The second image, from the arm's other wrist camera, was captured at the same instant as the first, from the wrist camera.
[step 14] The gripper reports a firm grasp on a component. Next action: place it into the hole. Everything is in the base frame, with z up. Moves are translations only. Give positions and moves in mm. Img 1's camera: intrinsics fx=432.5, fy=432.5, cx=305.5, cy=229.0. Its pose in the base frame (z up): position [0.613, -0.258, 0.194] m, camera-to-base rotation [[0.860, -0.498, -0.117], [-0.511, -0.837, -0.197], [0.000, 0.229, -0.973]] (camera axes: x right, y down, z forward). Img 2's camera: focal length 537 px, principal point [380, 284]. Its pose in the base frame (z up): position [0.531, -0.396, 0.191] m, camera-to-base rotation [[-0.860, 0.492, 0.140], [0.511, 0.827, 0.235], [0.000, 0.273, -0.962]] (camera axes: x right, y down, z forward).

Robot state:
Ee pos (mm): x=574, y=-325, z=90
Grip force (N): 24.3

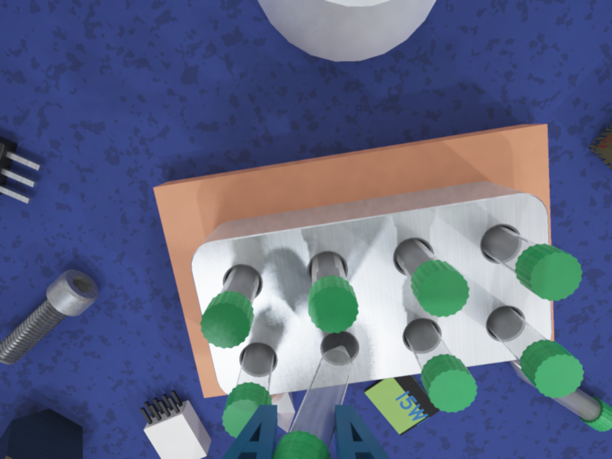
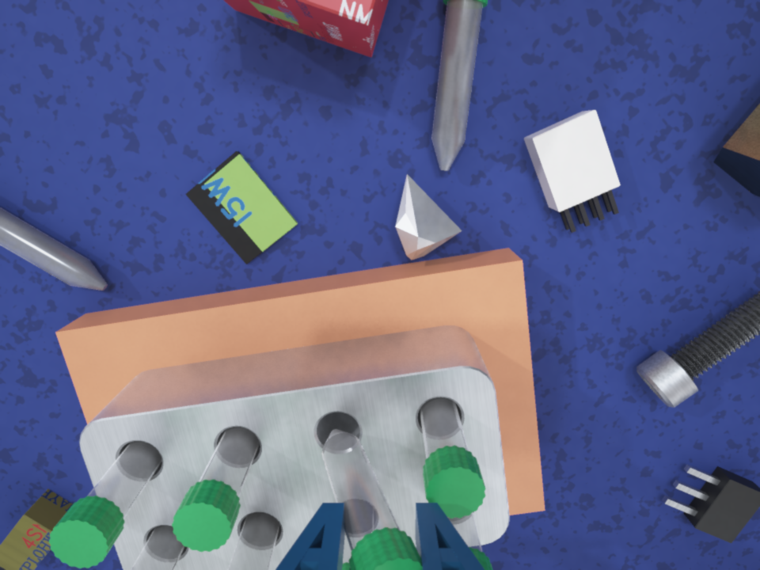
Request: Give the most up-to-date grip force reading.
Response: 24.3 N
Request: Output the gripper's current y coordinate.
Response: -325
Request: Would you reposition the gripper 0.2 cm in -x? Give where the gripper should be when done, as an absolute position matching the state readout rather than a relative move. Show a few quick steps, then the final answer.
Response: Now at x=574, y=-325, z=90
Move by x=-2, y=0, z=0
x: 574 - 2 = 572
y: -325 + 0 = -325
z: 90 + 0 = 90
=> x=572, y=-325, z=90
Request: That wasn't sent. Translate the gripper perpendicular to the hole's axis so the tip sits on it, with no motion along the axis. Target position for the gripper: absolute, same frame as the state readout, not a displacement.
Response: x=573, y=-325, z=90
